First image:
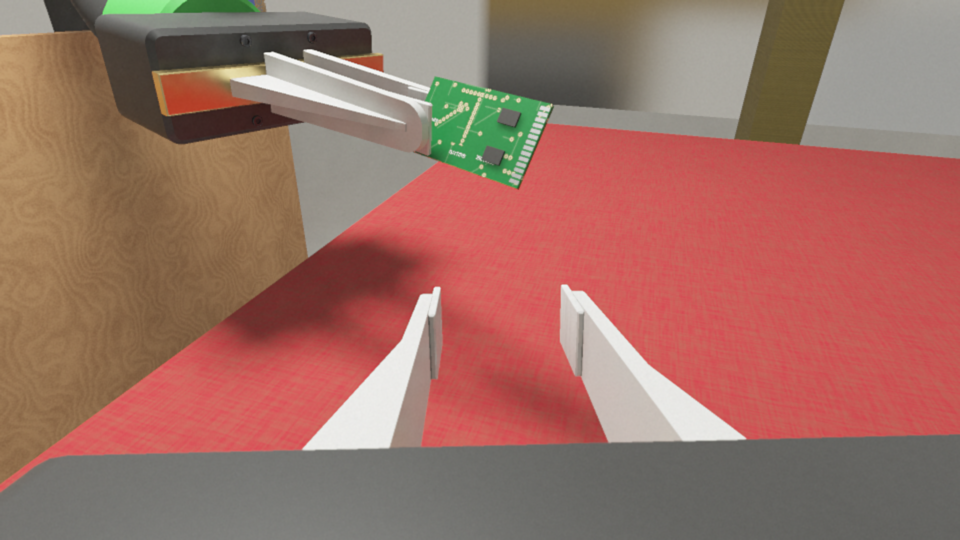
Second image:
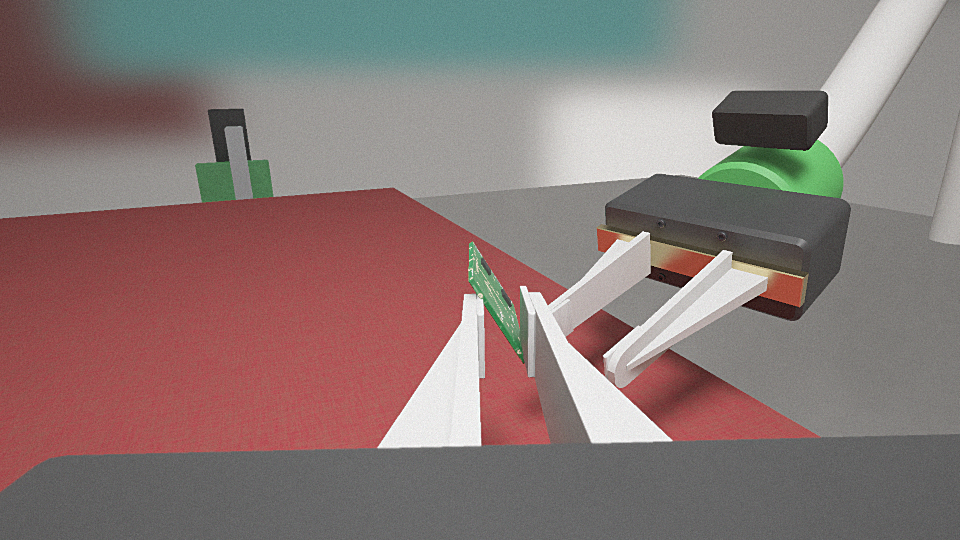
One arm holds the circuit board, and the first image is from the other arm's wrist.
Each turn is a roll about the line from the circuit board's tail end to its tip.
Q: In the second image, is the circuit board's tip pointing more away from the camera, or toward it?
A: Away

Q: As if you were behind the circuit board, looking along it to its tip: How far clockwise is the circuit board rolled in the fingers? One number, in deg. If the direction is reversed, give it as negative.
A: -31

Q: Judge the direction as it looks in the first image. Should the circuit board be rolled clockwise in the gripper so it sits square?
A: No

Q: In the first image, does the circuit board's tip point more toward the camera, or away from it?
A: Toward

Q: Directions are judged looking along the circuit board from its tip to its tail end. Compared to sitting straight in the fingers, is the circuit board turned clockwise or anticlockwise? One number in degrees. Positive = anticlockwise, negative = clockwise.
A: -31
